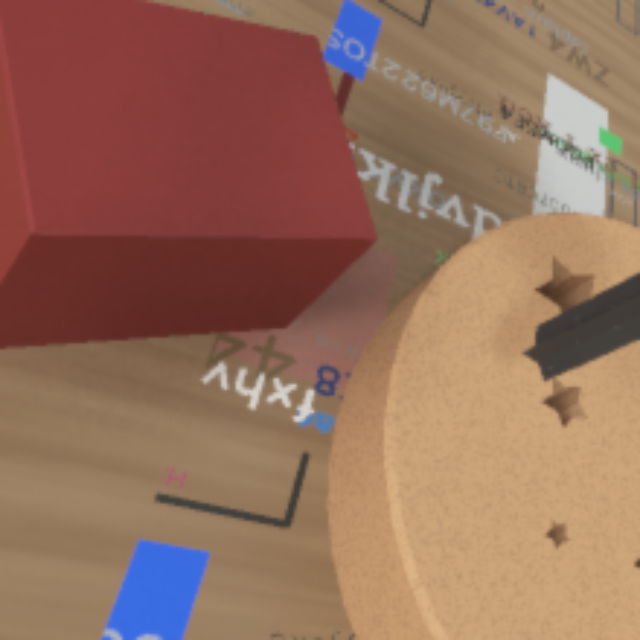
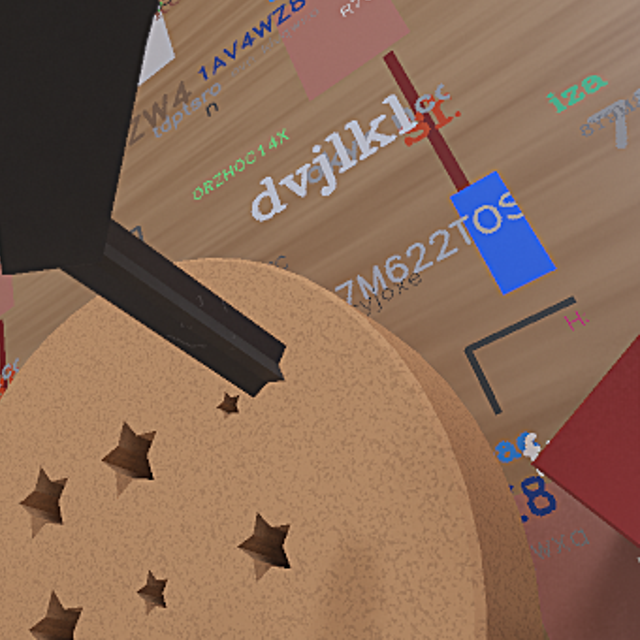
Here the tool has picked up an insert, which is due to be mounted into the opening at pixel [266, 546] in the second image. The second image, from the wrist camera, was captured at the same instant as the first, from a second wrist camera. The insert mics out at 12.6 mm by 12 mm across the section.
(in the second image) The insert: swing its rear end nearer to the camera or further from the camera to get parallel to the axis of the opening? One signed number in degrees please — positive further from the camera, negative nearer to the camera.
-6.0
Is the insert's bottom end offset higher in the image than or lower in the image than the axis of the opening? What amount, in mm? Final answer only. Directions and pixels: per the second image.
35.2 mm higher
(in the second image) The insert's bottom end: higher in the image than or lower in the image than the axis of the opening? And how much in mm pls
35.2 mm higher
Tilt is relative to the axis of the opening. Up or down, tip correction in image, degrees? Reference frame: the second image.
Up 6.1°
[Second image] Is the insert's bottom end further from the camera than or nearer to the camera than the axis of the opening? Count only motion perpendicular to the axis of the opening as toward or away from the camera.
nearer
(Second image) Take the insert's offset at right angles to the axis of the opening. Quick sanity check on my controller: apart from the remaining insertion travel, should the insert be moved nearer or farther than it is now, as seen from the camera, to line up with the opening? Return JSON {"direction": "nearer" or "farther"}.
{"direction": "farther"}
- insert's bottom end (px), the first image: (547, 353)
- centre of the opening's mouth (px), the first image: (565, 402)
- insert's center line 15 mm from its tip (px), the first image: (590, 333)
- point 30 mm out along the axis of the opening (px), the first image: (635, 357)
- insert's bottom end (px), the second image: (264, 368)
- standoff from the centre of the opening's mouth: 40.8 mm
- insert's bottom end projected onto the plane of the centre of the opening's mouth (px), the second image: (365, 422)
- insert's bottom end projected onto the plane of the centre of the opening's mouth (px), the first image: (447, 424)
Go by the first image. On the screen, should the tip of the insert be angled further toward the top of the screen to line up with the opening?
No
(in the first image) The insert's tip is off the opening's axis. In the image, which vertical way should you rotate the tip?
Down
